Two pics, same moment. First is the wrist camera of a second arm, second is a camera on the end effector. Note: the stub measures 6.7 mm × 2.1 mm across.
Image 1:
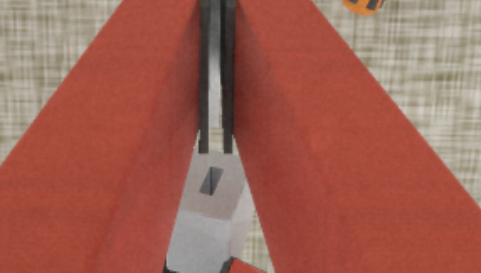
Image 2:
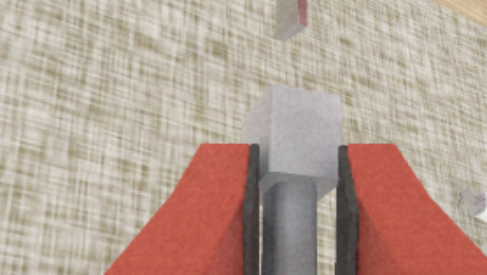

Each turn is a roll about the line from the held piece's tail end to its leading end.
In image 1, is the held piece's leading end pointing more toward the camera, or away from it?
Toward

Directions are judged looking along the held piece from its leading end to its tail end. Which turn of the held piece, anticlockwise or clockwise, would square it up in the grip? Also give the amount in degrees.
19° clockwise

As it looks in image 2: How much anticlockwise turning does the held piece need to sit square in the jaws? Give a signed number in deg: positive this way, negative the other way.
19

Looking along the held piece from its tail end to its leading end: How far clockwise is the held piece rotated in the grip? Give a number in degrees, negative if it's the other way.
19

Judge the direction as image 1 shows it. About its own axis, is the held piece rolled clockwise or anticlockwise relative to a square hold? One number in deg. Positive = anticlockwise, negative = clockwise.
19
